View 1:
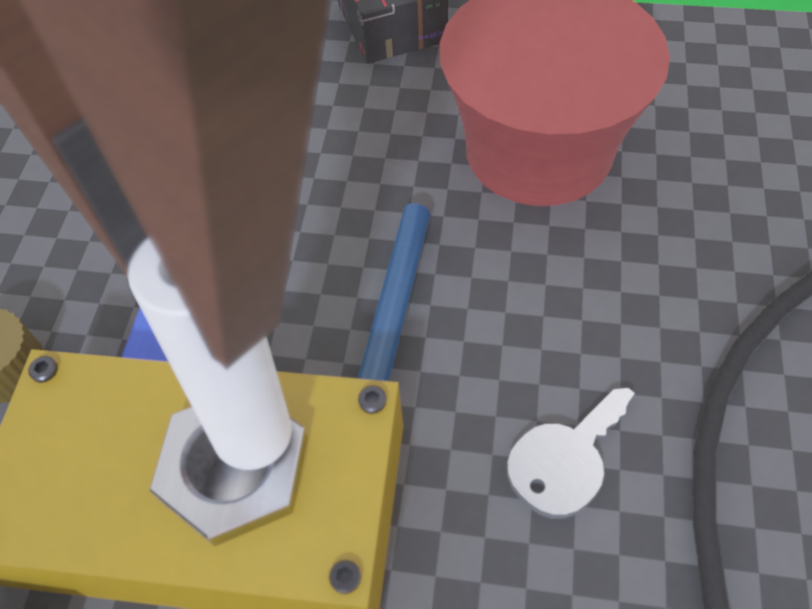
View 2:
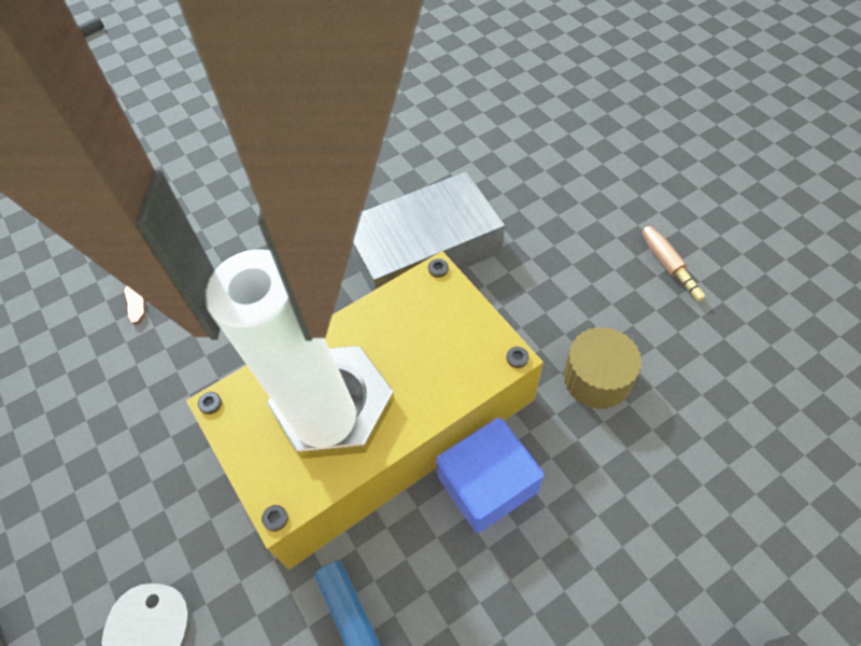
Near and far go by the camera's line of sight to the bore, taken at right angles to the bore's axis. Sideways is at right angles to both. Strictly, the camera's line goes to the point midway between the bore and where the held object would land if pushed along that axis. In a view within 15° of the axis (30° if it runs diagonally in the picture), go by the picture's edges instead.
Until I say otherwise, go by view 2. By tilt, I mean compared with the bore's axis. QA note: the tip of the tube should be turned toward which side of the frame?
Left
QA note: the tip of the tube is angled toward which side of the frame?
Right
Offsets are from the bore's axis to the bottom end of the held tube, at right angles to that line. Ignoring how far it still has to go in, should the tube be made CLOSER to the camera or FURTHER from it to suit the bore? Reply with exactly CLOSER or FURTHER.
FURTHER
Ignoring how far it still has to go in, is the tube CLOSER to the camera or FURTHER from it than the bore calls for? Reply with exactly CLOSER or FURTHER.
CLOSER
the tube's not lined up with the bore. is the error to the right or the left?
to the left
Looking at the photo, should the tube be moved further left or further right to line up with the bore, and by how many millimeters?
Further right, 4 mm
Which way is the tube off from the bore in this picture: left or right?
left
